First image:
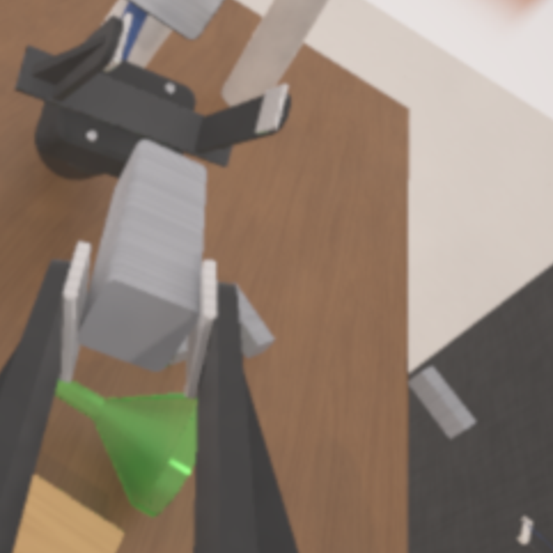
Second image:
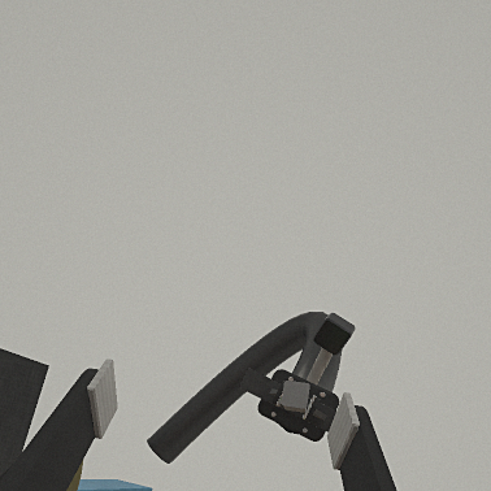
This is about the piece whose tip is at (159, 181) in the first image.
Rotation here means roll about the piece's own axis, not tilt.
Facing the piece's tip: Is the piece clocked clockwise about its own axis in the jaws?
no
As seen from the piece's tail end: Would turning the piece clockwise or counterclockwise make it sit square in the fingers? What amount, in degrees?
counterclockwise, 18°
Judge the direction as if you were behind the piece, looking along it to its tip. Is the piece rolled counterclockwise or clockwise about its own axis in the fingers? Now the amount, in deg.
clockwise, 18°
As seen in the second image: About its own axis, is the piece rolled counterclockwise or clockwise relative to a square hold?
counterclockwise
